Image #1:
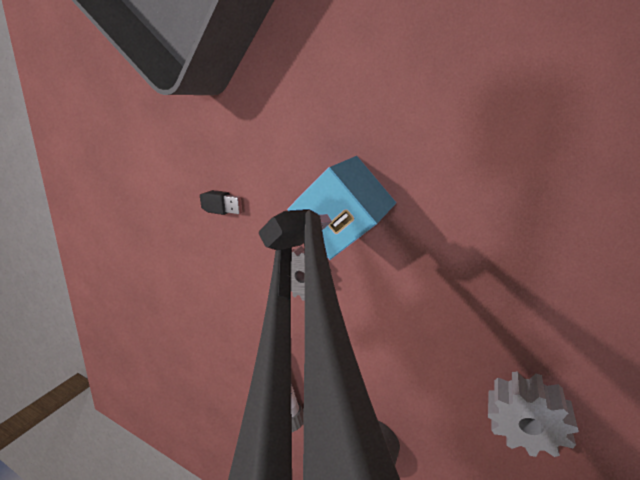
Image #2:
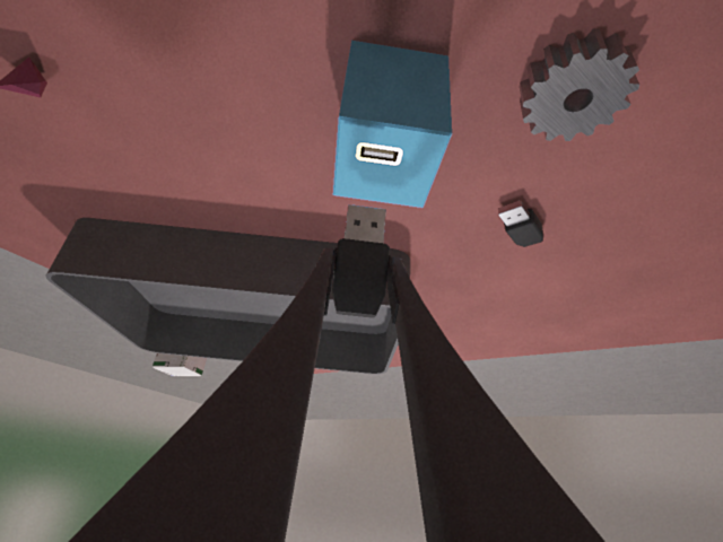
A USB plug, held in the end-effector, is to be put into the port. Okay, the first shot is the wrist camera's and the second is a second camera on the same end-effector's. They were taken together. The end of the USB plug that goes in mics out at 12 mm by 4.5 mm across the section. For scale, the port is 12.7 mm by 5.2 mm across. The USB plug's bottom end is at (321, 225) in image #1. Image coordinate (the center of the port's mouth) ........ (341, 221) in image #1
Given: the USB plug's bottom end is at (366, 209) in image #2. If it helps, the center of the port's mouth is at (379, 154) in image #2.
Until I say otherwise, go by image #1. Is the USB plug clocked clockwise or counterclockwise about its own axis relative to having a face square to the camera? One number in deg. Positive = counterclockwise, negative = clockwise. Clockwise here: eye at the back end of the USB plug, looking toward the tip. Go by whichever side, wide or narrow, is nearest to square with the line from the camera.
+28

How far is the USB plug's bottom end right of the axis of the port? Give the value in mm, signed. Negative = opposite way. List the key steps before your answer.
Tip at (321, 225), port at (341, 221)
Gap along the axis ≈ 20.0 mm
Pushed straight in, it lands at (338, 212)
Its miss has a component of 3.1 px left
Scale that way ≈ 1.84 px/mm
Offset = 3.1 / 1.84 = 1.7 mm
Answer: -1.7

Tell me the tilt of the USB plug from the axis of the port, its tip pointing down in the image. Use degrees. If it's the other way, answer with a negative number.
+11

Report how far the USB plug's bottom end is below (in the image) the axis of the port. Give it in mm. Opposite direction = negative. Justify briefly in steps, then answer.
Tip at (321, 225), port at (341, 221)
Gap along the axis ≈ 20.0 mm
Pushed straight in, it lands at (338, 212)
Its miss has a component of 8.5 px up in the image
Scale that way ≈ 1.86 px/mm
Offset = 8.5 / 1.86 = 4.6 mm
Answer: -4.6
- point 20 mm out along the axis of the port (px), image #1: (324, 234)
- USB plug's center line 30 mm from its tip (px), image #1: (276, 231)
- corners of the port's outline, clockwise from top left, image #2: (360, 145), (399, 151), (396, 162), (359, 157)
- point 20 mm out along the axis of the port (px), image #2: (375, 201)
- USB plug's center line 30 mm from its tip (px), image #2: (357, 303)
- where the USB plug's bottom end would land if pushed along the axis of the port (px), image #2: (371, 163)

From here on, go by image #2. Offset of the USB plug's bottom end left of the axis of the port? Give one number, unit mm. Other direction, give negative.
+2.4
